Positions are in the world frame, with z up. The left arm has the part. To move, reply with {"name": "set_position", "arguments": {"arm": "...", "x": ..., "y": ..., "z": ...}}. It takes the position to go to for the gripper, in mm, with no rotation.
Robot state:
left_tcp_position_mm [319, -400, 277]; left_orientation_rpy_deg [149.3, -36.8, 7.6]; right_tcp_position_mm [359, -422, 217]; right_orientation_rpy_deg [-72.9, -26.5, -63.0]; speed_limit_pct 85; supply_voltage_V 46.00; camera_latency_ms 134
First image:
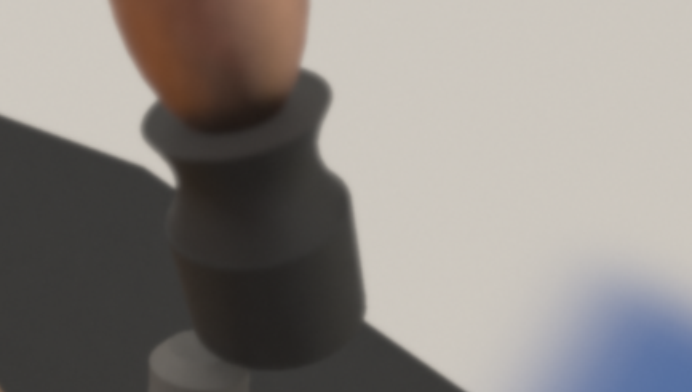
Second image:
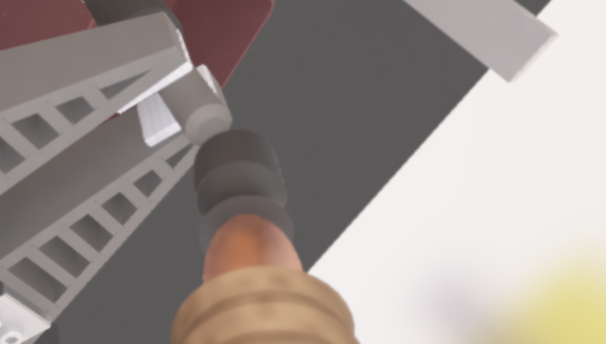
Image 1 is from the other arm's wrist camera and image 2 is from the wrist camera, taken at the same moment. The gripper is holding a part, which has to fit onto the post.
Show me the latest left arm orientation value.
[149.3, -36.8, 7.6]
